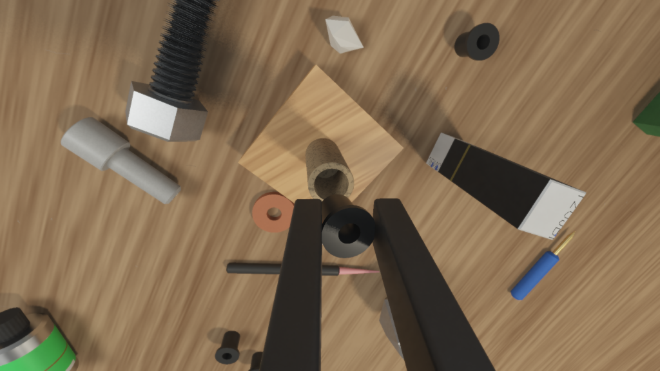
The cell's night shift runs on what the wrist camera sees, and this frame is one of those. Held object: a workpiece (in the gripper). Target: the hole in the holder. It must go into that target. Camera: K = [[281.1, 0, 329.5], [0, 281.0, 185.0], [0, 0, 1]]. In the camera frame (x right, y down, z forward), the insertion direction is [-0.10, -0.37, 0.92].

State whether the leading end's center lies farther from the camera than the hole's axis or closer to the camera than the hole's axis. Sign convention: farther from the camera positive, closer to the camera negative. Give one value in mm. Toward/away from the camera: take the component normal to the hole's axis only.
3.1
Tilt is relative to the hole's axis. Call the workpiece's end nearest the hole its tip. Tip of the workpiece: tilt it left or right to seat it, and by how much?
Right by 7.7°
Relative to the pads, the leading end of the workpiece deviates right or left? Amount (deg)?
Left, 12.3°
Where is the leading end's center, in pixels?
(335, 210)
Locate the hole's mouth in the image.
(331, 185)
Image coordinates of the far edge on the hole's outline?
(335, 200)
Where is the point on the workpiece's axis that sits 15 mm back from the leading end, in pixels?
(347, 231)
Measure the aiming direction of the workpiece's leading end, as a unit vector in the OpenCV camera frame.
[-0.23, -0.34, 0.91]
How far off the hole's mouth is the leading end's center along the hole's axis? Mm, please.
16.4 mm
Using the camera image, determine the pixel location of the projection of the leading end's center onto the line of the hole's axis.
(336, 202)
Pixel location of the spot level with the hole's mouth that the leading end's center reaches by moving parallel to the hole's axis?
(330, 192)
